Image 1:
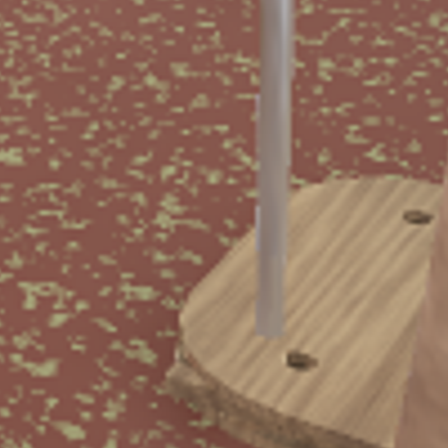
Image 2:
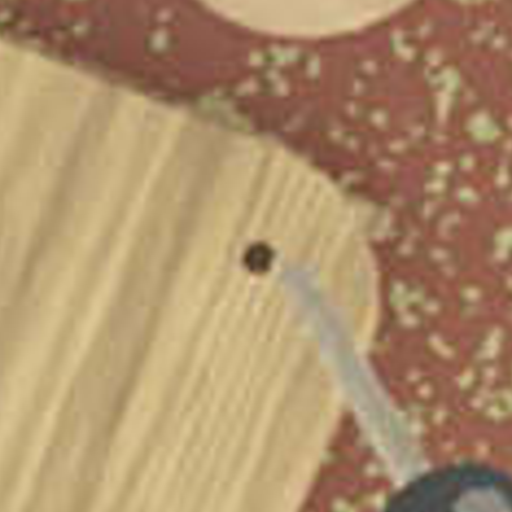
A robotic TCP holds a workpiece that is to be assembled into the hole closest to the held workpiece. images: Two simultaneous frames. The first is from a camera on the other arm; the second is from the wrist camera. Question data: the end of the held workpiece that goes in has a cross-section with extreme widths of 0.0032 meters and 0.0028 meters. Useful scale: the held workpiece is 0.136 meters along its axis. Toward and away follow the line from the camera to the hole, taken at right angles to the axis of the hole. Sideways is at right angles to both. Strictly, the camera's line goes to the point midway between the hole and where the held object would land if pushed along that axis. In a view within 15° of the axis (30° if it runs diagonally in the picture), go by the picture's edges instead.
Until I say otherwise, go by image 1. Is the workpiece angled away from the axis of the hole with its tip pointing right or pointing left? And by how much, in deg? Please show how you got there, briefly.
Tip at [269, 332]
30 mm back along its center line: [275, 78]
If it were straight, that would be at [296, 82]
The difference has a component of 21.5 px left
At about 10.31 px/mm, that's 21.5 / 10.31 = 2.1 mm
Its back end leans asin(2.1 / 30) = 4° that way, so its tip points right
=> right, 4°
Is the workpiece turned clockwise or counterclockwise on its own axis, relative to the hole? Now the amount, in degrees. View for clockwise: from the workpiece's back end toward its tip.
Hard to tell from this view: somewhere between 1° clockwise and 31° counterclockwise. I'd look again from closer, or from another side.
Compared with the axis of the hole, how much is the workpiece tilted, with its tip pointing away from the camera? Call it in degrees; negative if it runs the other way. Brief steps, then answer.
If it were straight, the workpiece would be seen about 59° from end-on
It's seen about 60° from end-on
Its back end leans 60 - 59 = 1° away from the camera, so its tip points toward the camera
=> -1
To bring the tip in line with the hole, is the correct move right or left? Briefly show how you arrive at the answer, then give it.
Tip at [269, 332], hole at [300, 361]
Gap along the axis ≈ 2.5 mm
Pushed straight in, it lands at [267, 352]
Its miss has a component of 33.0 px left
Scale that way ≈ 9.93 px/mm
Offset = 33.0 / 9.93 = 3.3 mm
=> right
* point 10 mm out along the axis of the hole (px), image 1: [309, 280]
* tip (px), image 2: [293, 274]
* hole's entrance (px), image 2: [258, 258]
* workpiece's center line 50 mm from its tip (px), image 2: [407, 467]
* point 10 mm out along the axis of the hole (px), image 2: [270, 288]
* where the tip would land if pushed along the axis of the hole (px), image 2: [290, 266]
